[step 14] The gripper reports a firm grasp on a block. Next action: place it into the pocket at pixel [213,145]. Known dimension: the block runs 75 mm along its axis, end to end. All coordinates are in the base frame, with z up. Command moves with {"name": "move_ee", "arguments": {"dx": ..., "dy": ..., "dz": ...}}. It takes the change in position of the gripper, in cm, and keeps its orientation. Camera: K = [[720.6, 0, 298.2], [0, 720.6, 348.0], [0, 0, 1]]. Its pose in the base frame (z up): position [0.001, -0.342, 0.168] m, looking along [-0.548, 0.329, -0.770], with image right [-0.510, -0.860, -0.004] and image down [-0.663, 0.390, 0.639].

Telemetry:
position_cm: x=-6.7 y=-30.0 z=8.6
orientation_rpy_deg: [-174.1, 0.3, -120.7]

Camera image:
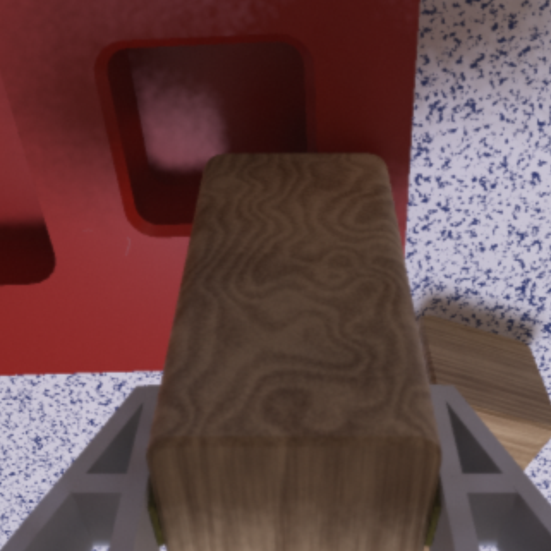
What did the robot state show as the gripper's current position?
x=-6.7 y=-30.0 z=8.6
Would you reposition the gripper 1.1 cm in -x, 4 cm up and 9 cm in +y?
{"name": "move_ee", "arguments": {"dx": -1.1, "dy": 9.0, "dz": 4.0}}
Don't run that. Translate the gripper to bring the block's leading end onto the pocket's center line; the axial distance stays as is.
{"name": "move_ee", "arguments": {"dx": 2.4, "dy": 0.5, "dz": 0.0}}
